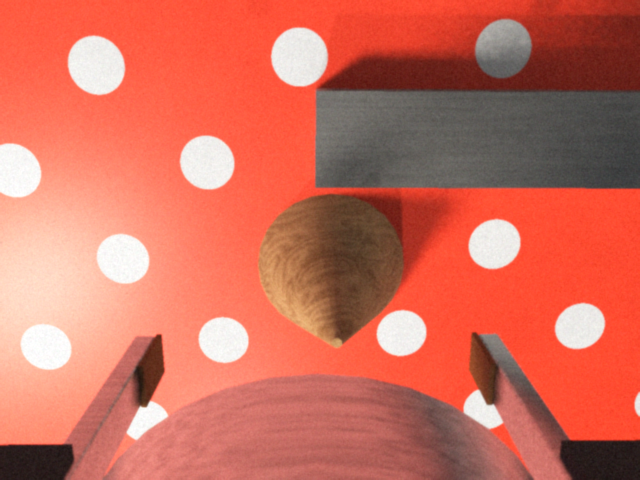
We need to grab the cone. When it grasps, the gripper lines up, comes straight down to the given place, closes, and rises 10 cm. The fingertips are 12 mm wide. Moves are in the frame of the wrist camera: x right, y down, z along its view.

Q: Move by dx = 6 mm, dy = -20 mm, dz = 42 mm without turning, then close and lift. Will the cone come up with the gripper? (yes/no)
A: no

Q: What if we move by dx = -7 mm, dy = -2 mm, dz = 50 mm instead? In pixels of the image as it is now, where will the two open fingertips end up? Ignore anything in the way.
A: (181, 321) and (416, 320)

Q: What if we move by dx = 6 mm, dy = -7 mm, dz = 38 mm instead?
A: (210, 312) and (458, 310)

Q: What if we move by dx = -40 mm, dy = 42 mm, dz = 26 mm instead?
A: (61, 469) and (325, 467)

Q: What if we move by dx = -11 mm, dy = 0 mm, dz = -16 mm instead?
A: (103, 365) and (443, 363)

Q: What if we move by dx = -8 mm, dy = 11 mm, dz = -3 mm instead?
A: (130, 396) and (442, 394)

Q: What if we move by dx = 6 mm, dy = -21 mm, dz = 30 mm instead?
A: (206, 270) and (465, 269)

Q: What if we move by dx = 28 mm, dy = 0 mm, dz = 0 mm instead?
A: (263, 352) and (568, 351)

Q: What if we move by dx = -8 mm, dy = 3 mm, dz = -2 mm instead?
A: (132, 365) and (441, 363)
